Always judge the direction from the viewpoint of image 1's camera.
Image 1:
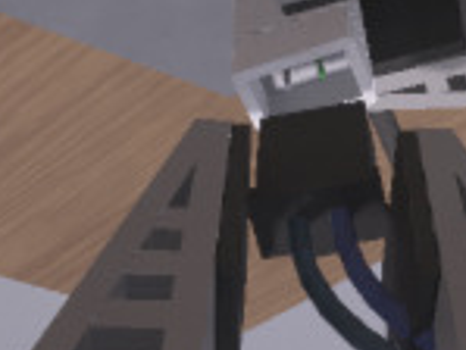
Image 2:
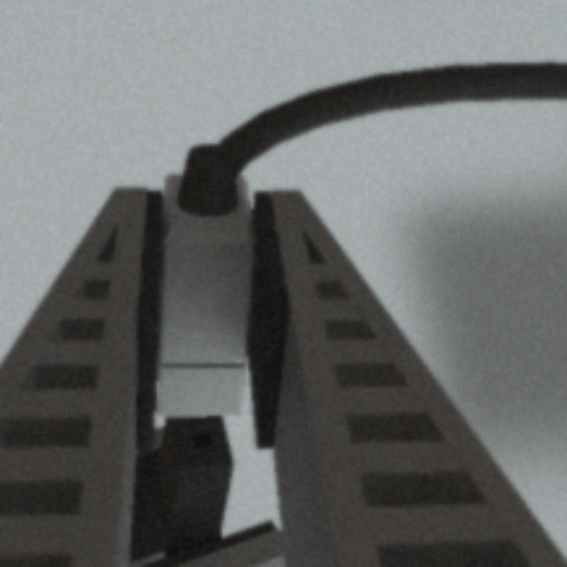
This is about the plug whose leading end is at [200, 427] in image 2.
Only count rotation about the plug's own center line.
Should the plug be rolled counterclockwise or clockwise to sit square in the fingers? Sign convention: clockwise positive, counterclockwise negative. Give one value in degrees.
15

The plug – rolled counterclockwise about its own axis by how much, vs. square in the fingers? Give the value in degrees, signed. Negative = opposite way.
15
